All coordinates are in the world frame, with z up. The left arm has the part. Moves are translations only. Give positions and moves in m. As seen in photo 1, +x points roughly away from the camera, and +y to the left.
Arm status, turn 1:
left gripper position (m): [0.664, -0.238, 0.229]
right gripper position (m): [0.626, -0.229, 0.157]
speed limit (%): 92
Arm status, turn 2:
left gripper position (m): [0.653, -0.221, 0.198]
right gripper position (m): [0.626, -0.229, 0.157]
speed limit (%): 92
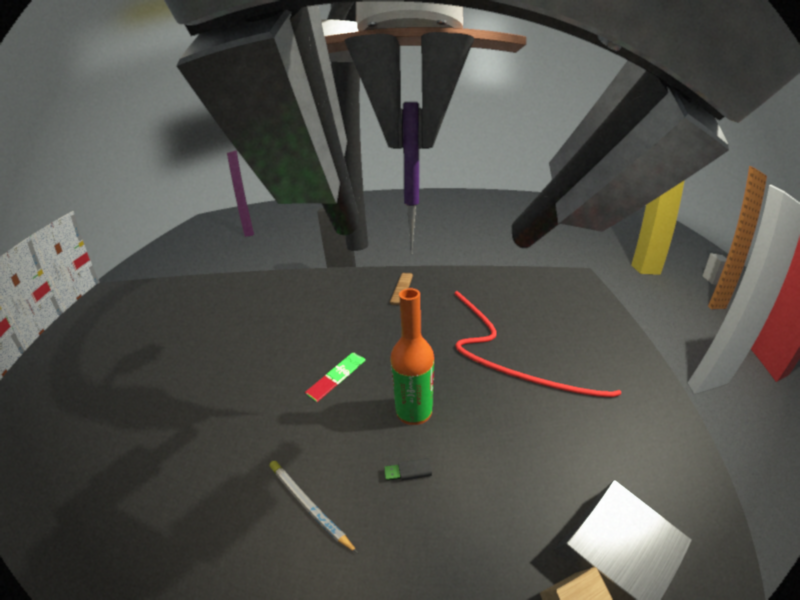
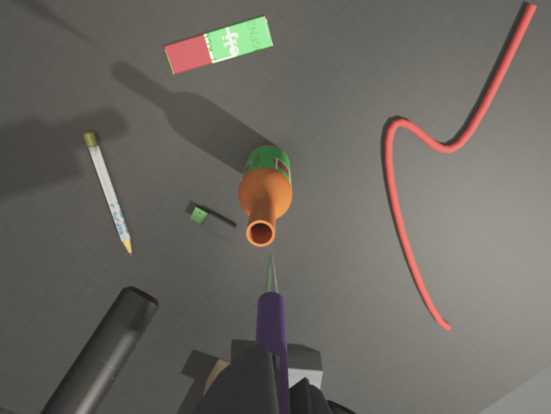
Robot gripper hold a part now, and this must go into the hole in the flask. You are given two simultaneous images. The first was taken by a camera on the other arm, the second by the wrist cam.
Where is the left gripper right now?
[0.653, -0.221, 0.198]

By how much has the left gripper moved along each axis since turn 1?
[-0.011, 0.017, -0.031]

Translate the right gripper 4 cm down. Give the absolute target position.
[0.626, -0.229, 0.117]
